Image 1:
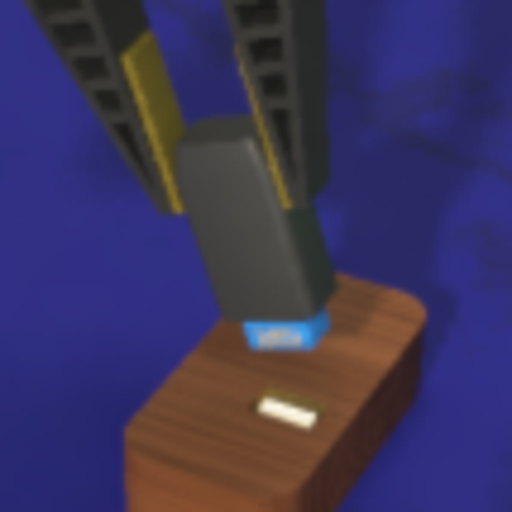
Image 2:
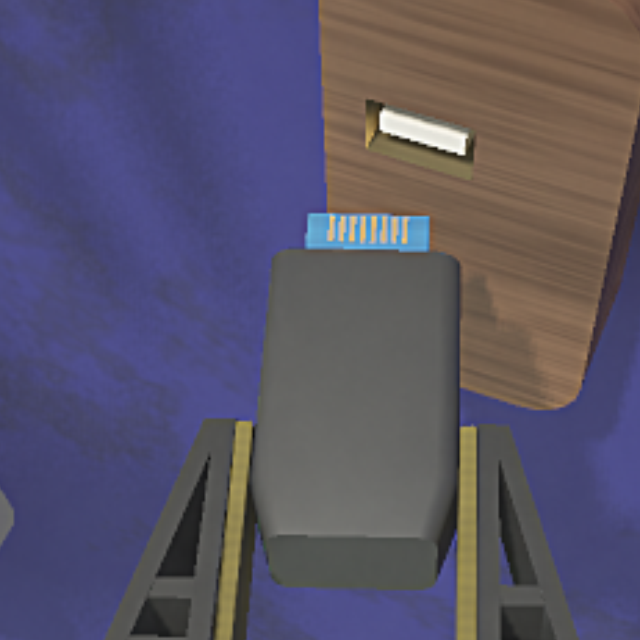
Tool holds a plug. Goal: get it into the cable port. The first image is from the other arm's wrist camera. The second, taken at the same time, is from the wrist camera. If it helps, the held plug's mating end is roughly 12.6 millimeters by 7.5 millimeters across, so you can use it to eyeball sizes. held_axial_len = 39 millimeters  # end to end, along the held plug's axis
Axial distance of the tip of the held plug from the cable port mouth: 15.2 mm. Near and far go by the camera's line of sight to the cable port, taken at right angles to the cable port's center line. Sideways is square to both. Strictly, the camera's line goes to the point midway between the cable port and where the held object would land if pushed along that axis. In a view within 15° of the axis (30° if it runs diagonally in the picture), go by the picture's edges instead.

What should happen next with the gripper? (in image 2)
Tilt the plug's tail end 18° left and 7° farther from the camera, pivoting on its tip. Then slide it straight in.
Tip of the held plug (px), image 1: [291, 337]
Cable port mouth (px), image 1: [289, 406]
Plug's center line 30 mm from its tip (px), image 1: [241, 181]
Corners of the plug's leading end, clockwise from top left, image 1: [269, 327], [331, 325], [314, 348], [251, 349]
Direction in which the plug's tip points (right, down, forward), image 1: [0.26, 0.74, 0.62]
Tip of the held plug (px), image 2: [370, 238]
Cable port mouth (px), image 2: [419, 140]
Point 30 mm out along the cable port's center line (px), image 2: [315, 342]
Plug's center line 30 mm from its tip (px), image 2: [357, 476]
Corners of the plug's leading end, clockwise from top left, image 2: [308, 211], [430, 214], [429, 263], [312, 260]
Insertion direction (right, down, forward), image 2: [0.34, -0.81, 0.48]
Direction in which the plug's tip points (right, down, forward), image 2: [0.01, -0.86, 0.51]
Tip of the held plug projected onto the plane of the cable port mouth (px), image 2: [420, 140]
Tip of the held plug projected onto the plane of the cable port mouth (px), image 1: [288, 406]
